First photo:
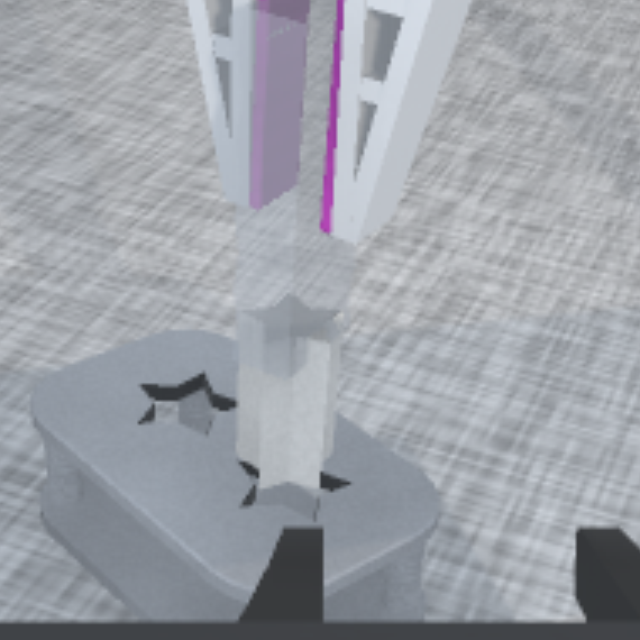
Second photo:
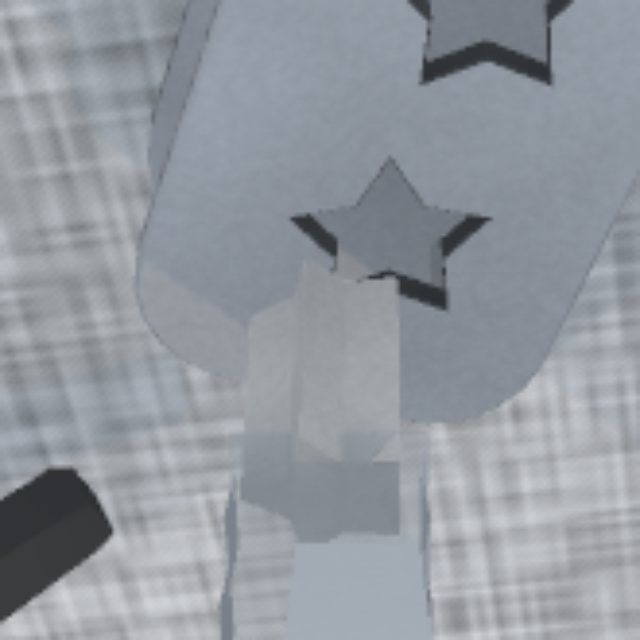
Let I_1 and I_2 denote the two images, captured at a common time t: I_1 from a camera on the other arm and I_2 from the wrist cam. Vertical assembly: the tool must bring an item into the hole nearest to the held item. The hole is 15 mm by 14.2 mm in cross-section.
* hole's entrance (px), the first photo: (290, 483)
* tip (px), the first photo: (285, 465)
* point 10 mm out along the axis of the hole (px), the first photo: (293, 419)
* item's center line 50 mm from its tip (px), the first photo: (307, 59)
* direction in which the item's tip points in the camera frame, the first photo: [-0.07, 0.75, 0.66]
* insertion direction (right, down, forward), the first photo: [-0.07, 0.75, 0.66]
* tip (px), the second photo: (331, 314)
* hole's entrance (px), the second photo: (389, 244)
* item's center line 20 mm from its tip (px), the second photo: (328, 494)
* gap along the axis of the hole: 6.3 mm
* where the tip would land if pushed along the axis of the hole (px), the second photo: (332, 262)
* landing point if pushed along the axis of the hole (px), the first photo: (283, 505)
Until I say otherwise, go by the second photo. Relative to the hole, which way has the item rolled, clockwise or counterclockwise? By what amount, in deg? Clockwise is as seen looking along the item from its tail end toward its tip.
counterclockwise, 19 deg
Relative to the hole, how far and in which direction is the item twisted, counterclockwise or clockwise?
It's twisted 19° counterclockwise.
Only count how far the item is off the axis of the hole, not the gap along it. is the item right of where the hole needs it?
no
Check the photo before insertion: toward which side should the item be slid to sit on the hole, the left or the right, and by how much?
The right, 4.4 mm
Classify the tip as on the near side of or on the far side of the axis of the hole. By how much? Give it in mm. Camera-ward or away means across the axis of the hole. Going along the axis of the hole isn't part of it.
far side, 1.8 mm
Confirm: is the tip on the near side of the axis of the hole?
no
